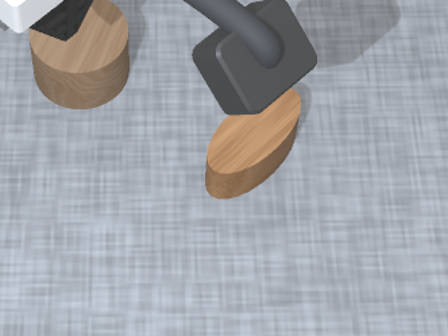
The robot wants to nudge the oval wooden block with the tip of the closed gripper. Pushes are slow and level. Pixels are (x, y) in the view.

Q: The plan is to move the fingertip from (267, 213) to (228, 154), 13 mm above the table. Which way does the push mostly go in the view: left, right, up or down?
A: up

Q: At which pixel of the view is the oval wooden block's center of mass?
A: (252, 142)

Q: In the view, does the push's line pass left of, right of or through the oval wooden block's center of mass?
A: Left of it

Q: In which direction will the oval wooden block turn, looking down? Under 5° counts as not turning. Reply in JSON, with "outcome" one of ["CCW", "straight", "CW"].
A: {"outcome": "CW"}
